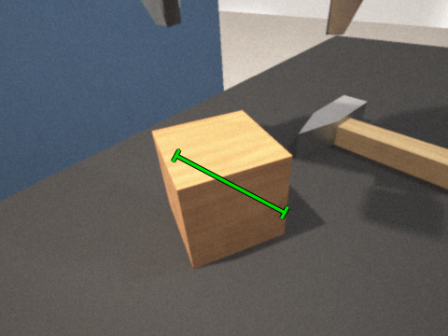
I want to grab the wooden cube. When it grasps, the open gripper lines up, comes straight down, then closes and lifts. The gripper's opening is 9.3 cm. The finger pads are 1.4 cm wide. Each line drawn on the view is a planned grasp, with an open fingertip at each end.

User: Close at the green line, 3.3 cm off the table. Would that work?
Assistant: Yes
